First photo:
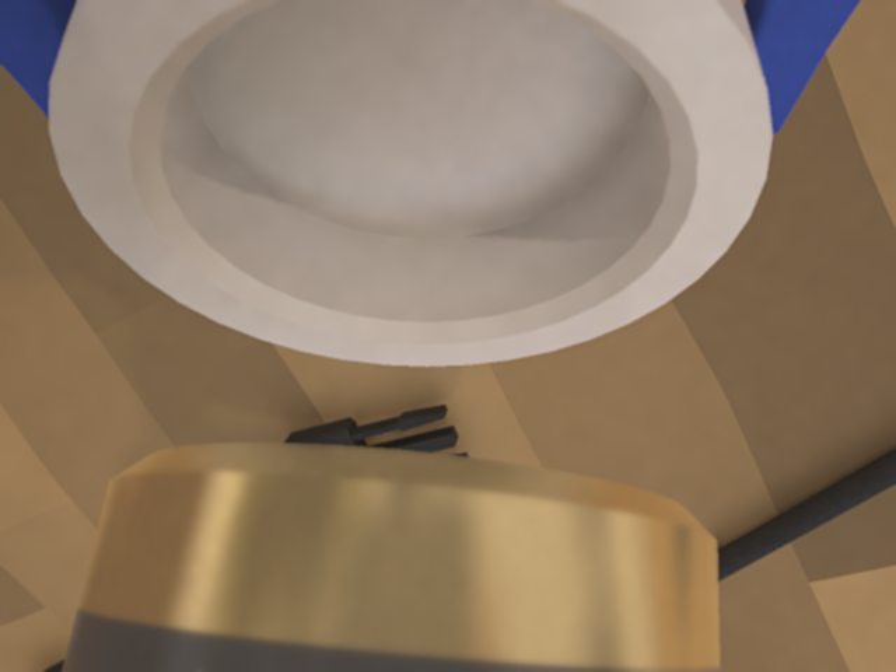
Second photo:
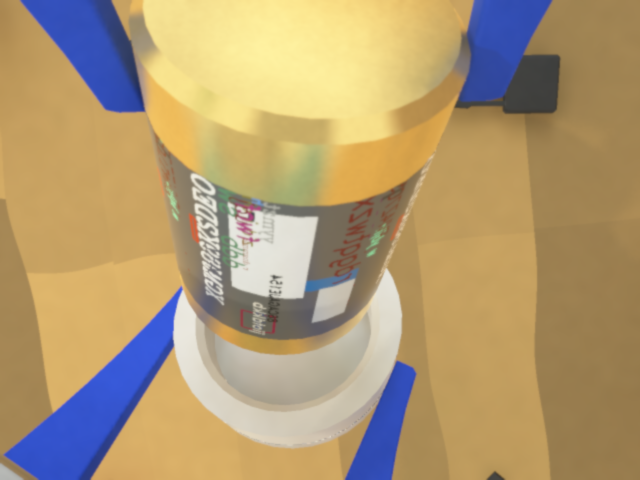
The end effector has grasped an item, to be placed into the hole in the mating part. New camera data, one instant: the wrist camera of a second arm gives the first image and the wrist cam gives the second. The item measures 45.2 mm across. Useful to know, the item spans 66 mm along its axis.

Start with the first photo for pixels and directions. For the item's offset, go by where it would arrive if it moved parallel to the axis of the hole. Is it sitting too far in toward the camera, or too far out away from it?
Too far out away from it
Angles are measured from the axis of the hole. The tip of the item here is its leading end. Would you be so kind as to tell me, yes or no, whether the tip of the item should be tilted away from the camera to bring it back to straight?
Yes
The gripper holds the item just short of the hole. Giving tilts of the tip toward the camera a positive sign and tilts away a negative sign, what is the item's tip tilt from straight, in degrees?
+10°
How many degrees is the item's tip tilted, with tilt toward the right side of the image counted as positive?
5°
